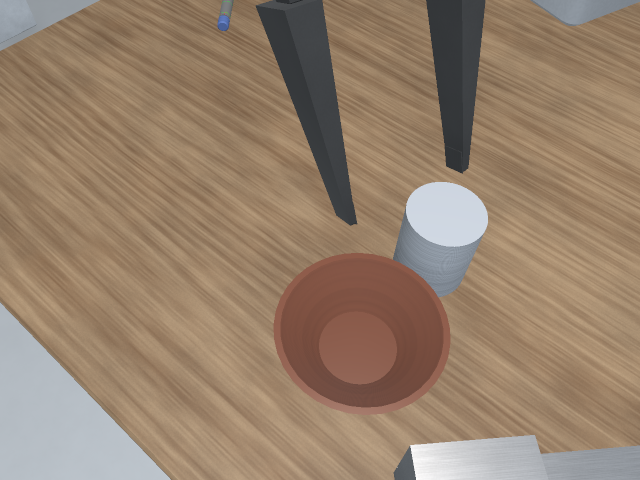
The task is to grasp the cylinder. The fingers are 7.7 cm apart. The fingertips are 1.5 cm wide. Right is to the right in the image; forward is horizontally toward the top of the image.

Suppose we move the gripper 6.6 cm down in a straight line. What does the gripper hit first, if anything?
The table
